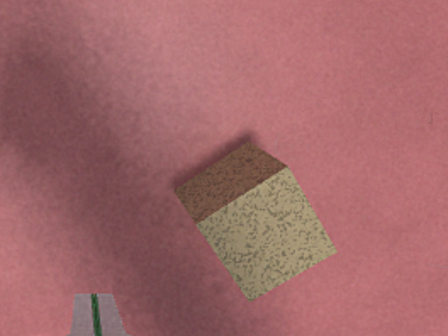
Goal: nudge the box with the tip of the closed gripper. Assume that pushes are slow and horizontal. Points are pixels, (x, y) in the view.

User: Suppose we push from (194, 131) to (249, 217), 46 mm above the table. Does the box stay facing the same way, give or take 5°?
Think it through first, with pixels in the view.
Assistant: In the view, it goes mostly down.
The center of mass is at (248, 218). Projected to the push's height, it's at (260, 231).
The push's line passes through the center of mass.
Pushing down, through the center of mass, slides it with almost no turn.
Answer: Yes
